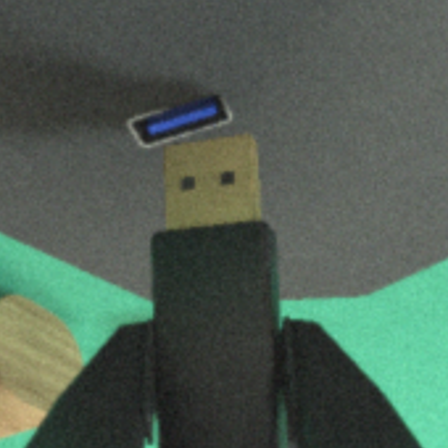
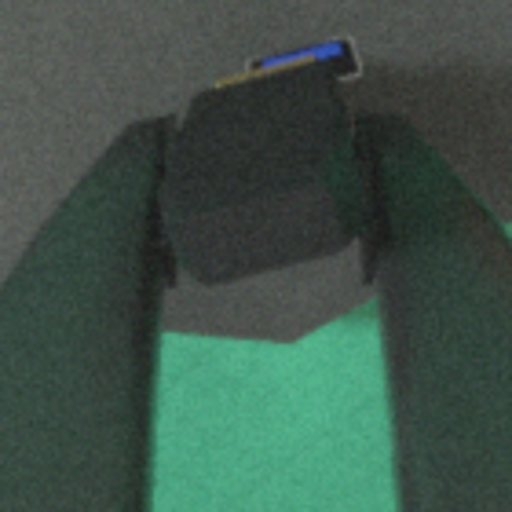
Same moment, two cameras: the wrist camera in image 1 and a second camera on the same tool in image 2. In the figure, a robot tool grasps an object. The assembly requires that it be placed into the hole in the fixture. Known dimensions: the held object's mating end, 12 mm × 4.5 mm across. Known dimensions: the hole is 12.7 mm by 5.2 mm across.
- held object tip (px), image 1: [210, 144]
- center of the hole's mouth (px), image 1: [179, 120]
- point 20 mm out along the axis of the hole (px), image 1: [191, 243]
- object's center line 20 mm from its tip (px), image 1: [216, 292]
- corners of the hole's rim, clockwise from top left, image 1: [129, 121], [218, 93], [230, 119], [144, 146]
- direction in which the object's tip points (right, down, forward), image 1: [-0.04, -0.99, 0.09]
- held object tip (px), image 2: [270, 84]
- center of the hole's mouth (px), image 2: [303, 67]
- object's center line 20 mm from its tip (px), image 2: [268, 129]
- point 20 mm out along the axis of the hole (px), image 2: [296, 166]
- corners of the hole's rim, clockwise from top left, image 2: [247, 62], [348, 36], [360, 72], [261, 97]
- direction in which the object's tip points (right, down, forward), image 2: [0.03, -0.31, 0.95]
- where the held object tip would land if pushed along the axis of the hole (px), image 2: [273, 65]
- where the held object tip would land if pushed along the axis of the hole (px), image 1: [207, 119]

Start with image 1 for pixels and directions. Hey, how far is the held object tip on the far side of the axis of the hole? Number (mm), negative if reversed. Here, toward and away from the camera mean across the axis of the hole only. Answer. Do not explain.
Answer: 0.4

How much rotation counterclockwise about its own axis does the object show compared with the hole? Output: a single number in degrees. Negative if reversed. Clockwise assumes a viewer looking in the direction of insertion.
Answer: -2

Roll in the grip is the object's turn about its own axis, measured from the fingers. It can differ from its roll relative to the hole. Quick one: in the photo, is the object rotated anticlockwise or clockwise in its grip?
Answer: It's rotated anticlockwise in its grip.

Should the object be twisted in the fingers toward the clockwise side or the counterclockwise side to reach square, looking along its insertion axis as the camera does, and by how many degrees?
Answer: the clockwise side, 15 degrees

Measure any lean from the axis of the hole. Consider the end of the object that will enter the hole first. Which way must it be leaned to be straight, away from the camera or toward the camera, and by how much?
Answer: Away from the camera, 19°

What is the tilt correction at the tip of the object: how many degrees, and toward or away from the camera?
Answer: 19° away from the camera

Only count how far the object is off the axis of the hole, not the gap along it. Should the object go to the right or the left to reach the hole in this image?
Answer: The left

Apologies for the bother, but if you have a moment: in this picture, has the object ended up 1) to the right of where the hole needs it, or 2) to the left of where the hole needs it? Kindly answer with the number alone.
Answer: 1

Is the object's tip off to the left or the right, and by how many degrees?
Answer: The right, 4°

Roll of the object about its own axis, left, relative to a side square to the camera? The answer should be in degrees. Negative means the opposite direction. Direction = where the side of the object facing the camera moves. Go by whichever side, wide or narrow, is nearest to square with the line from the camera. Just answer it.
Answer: 14

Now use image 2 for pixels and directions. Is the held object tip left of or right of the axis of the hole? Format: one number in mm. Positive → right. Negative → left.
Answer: -3.7

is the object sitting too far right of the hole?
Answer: no
